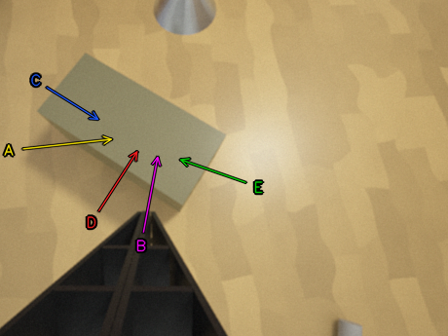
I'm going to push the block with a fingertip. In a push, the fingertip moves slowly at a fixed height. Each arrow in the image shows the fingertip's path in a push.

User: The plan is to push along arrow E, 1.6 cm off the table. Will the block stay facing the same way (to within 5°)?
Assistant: Yes.

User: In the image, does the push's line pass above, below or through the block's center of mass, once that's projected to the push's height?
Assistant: Through it

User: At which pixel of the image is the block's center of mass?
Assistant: [135, 138]

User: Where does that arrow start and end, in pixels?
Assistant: From [245, 182] to [180, 159]
